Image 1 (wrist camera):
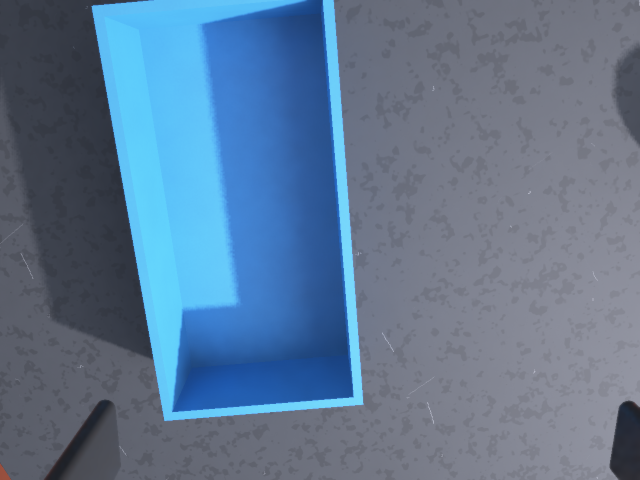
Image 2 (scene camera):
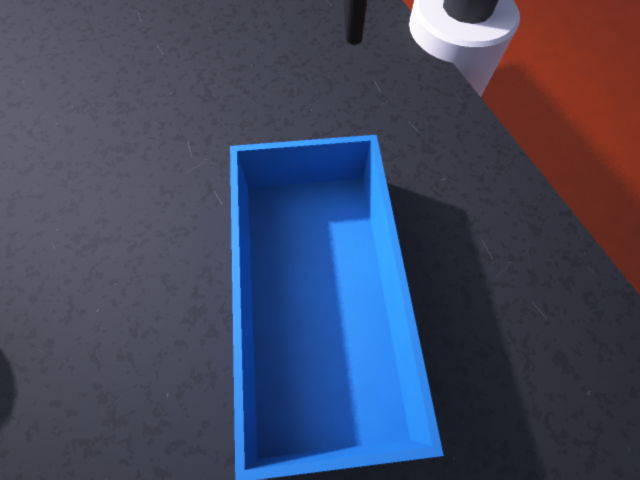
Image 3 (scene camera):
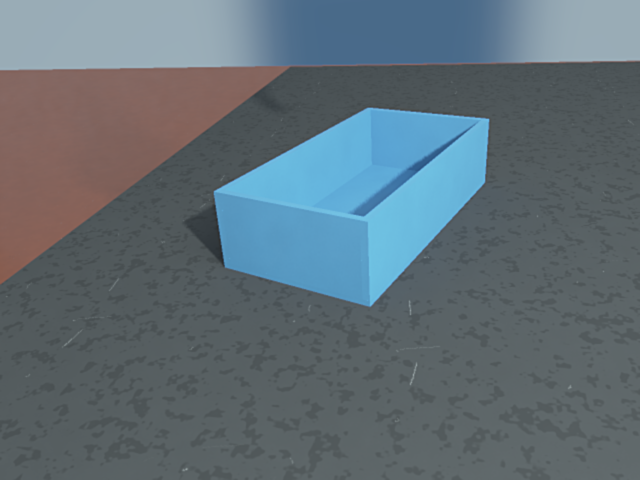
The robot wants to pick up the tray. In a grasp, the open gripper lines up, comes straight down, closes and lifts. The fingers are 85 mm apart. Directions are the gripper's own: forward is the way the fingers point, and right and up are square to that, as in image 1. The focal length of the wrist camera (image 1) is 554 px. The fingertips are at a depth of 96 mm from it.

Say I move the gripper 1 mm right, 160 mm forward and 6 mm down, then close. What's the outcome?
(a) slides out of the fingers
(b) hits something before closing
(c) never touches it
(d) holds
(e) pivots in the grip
d

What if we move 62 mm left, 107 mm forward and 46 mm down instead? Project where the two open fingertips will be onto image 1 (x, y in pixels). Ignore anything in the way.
(61, 373) and (286, 374)
